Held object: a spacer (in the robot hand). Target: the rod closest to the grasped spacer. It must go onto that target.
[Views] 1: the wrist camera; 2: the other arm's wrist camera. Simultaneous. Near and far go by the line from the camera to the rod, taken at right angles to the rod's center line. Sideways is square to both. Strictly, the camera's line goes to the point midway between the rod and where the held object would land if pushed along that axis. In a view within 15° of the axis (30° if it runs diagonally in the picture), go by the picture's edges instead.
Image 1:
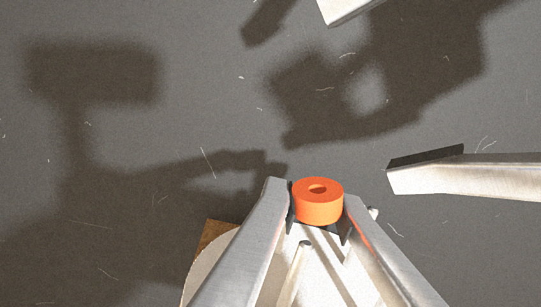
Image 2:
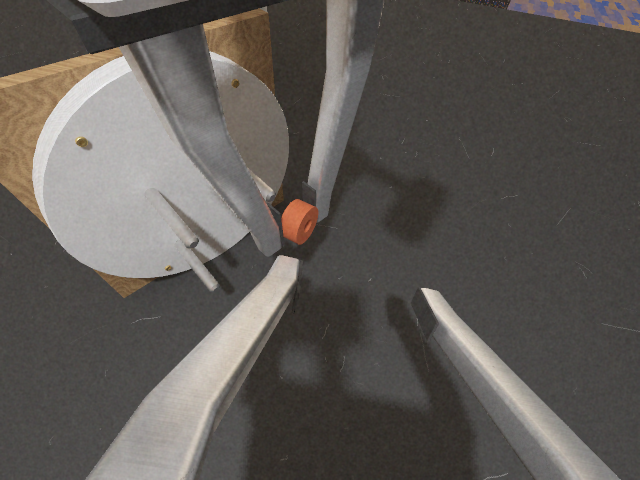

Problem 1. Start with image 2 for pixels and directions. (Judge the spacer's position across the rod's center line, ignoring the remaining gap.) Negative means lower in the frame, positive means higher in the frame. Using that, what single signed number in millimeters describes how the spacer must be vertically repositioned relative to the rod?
+1.3 mm
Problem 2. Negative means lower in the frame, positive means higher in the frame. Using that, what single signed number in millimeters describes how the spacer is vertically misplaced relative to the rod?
-1.3 mm
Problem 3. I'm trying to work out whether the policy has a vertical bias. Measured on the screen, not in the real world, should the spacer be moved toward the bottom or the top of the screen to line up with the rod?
Top
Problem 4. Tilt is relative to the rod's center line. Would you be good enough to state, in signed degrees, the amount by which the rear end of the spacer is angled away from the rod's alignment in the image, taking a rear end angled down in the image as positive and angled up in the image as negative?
-15°
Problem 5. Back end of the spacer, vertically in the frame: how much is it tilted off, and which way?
15°, up
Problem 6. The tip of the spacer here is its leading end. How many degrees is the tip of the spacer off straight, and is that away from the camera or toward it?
6°, toward the camera
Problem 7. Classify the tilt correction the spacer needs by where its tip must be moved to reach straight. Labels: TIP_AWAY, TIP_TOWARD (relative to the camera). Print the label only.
TIP_AWAY
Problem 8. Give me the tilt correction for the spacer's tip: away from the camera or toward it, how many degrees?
Away from the camera, 6°
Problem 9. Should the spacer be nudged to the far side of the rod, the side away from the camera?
No
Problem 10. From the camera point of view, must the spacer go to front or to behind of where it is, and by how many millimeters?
To front, 2.6 mm
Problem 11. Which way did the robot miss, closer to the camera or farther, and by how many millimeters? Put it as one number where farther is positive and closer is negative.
+2.6 mm
